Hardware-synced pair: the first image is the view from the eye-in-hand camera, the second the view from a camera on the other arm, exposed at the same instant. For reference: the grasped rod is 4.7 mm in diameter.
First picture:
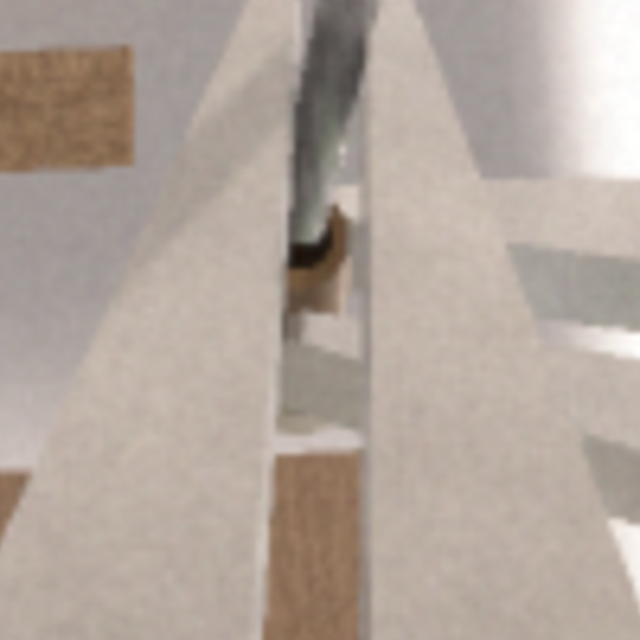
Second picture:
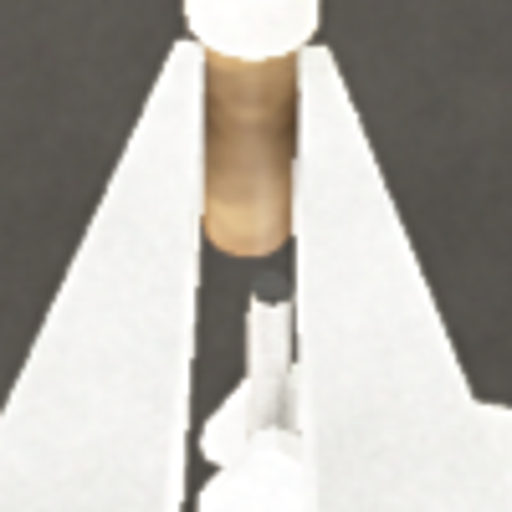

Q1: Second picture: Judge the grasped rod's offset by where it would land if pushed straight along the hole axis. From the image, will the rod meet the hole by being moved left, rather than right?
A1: Yes

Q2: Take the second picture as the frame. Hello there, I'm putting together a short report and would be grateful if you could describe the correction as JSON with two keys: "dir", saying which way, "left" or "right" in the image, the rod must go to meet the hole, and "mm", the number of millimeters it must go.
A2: {"dir": "left", "mm": 2.8}

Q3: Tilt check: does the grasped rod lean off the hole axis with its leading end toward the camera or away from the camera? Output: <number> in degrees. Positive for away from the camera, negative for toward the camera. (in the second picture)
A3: 5

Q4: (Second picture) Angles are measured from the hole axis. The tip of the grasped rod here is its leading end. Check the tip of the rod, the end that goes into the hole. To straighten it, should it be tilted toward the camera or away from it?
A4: Toward the camera

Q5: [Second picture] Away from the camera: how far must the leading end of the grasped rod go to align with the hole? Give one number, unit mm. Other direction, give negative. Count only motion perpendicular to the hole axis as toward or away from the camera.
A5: 0.1

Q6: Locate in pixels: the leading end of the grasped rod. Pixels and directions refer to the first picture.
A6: (300, 218)

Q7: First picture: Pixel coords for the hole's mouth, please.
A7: (300, 237)

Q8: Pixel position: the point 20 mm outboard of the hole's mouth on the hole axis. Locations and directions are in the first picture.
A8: (301, 137)

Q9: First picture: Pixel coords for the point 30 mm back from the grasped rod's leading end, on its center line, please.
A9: (337, 51)

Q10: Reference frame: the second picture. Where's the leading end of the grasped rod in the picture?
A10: (271, 288)

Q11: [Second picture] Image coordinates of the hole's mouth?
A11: (248, 219)

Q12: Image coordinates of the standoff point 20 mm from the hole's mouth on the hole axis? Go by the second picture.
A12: (245, 347)

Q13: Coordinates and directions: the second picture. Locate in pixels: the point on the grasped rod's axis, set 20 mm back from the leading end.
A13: (267, 423)

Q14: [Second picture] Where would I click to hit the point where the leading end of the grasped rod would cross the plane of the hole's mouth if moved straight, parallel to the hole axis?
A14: (274, 220)

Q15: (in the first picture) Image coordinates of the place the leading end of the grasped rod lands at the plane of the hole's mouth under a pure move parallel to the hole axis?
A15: (300, 266)
